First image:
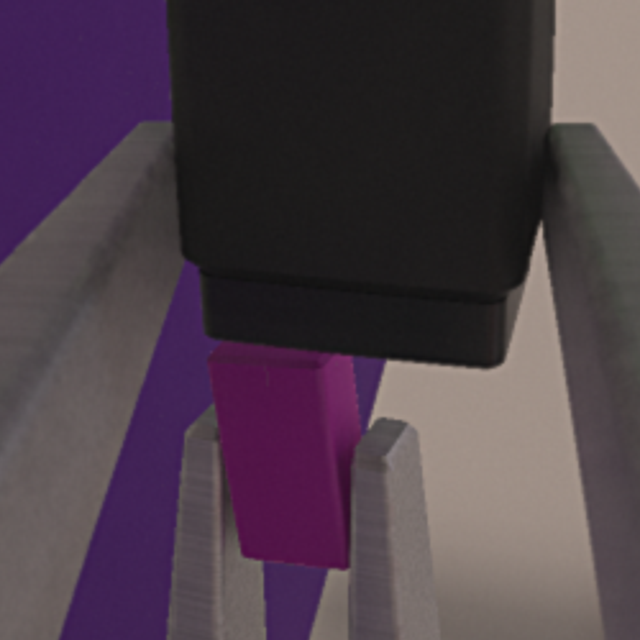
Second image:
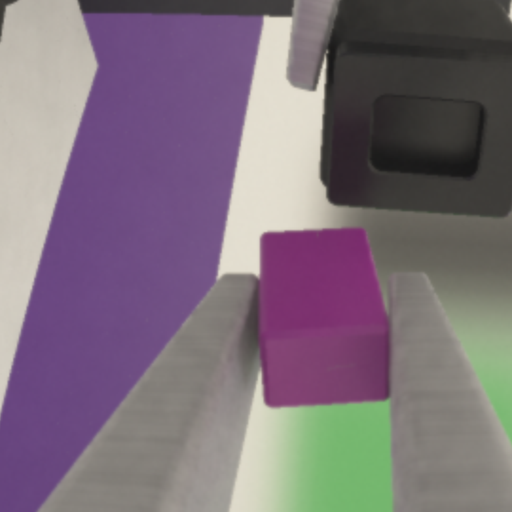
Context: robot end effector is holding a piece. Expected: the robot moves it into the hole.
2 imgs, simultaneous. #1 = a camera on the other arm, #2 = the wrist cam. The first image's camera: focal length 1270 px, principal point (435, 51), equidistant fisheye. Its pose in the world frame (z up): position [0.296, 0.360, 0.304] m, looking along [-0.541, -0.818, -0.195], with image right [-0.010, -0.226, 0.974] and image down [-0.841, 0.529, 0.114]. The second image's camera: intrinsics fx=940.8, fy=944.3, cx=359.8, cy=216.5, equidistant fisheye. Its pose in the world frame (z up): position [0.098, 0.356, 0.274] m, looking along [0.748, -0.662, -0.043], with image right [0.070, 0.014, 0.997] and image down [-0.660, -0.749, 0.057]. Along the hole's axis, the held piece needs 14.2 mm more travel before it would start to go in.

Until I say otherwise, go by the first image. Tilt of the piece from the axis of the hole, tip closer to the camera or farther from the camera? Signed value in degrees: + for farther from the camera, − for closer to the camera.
5
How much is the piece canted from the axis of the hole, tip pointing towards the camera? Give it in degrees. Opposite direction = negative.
-5
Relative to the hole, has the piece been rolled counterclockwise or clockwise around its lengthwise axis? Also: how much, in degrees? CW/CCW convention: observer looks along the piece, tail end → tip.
5° counterclockwise
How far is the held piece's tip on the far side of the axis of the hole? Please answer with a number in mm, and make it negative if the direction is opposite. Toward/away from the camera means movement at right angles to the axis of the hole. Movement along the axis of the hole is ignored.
18
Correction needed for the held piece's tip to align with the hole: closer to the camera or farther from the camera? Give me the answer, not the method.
closer
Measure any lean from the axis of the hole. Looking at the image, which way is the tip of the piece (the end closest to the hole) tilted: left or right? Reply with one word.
left
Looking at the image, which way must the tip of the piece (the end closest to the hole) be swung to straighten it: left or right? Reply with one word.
right
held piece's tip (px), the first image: (277, 341)
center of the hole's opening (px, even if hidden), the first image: (375, 298)
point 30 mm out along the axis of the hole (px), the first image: (379, 538)
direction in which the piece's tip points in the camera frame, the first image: [-0.09, -0.97, -0.21]
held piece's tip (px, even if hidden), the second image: (314, 261)
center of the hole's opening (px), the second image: (427, 138)
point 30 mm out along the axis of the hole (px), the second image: (440, 227)
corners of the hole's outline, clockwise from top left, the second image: (375, 96), (486, 105), (477, 179), (369, 171)
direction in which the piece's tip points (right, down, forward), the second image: [-0.09, -0.38, 0.92]
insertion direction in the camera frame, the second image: [0.02, -0.42, 0.91]
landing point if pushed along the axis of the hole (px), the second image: (319, 217)
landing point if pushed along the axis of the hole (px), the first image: (272, 229)
